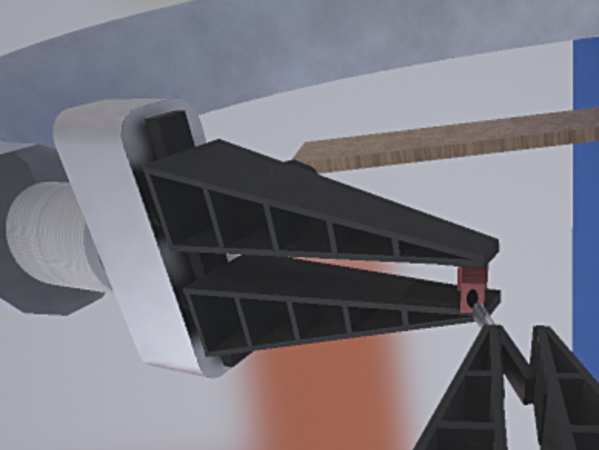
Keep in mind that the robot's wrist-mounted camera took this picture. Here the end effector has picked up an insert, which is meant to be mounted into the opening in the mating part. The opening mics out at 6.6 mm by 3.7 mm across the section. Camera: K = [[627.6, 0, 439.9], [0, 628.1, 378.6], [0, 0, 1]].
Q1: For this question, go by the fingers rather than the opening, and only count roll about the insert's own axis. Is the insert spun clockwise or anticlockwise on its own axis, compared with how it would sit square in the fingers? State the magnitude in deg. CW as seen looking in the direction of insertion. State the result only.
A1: 0 degrees
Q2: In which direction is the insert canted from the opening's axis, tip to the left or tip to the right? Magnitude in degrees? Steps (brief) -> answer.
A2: Tip at (477, 311)
30 mm back along its center line: (515, 368)
If it were straight, that would be at (477, 368)
The difference has a component of 38.4 px to the right
At about 3.87 px/mm, that's 38.4 / 3.87 = 9.9 mm
Its tail end leans asin(9.9 / 30) = 19° that way, so its tip points to the left
Answer: left, 19 degrees
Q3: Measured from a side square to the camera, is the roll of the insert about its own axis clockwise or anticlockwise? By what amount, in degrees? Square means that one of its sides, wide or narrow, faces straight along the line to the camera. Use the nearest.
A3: clockwise, 30 degrees
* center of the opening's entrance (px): (472, 298)
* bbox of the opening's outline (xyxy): [466, 289, 478, 308]
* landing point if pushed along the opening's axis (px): (477, 298)
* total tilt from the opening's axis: 19 degrees
